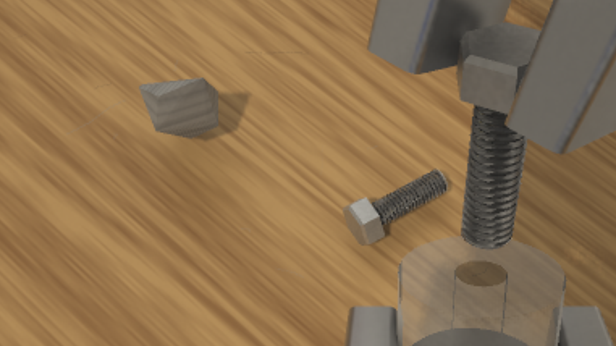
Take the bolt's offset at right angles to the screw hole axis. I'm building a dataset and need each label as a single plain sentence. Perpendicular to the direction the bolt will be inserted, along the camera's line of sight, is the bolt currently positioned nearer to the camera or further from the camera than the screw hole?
It is positioned nearer to the camera.
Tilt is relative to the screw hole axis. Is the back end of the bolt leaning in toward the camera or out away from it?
toward
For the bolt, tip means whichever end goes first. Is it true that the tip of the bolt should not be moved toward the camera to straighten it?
No
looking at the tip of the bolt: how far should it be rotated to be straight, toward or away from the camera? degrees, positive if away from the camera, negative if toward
-11.4°
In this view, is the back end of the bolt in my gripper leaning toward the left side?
No
